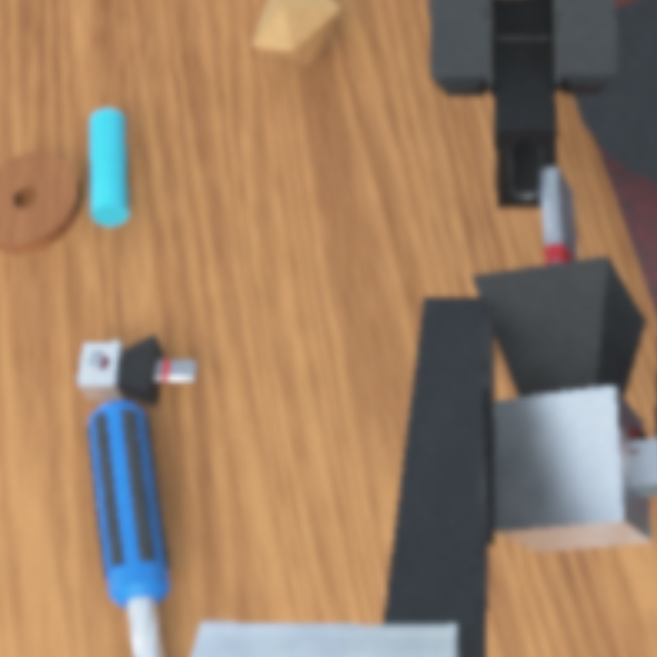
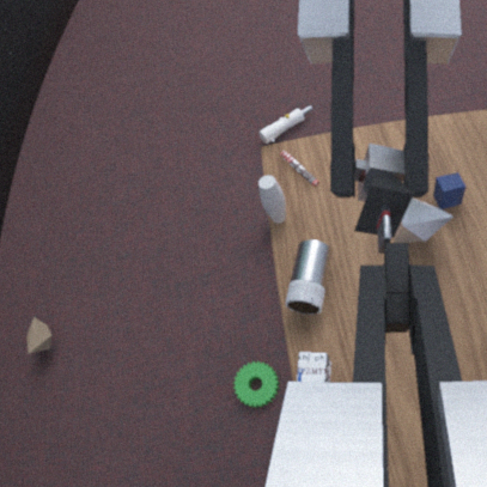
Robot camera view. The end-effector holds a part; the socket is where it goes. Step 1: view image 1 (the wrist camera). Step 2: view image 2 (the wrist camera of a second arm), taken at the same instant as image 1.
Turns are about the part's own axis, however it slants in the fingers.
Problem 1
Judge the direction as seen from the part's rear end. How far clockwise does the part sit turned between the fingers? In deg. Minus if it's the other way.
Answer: -15.6
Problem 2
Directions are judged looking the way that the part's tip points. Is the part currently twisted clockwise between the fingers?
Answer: no
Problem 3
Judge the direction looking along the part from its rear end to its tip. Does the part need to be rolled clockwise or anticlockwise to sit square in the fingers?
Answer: clockwise
